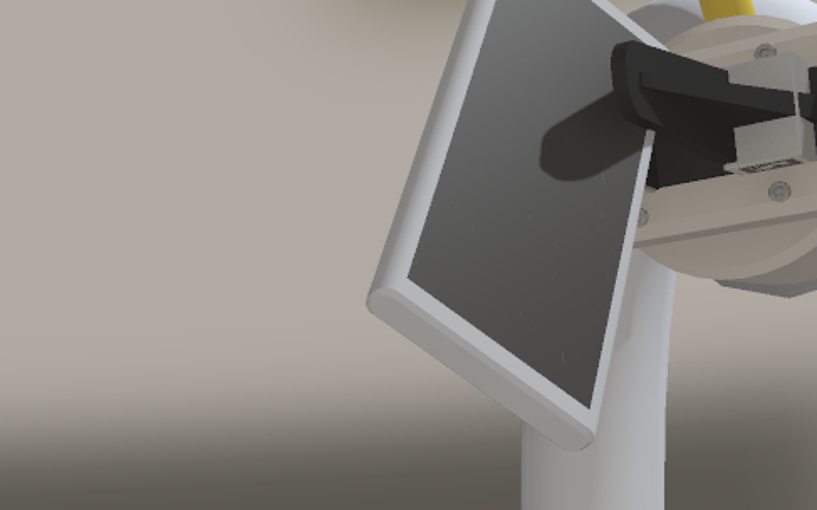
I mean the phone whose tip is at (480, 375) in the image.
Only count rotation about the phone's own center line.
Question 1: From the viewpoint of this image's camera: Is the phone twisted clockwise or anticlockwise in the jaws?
anticlockwise
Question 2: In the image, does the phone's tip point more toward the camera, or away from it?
toward
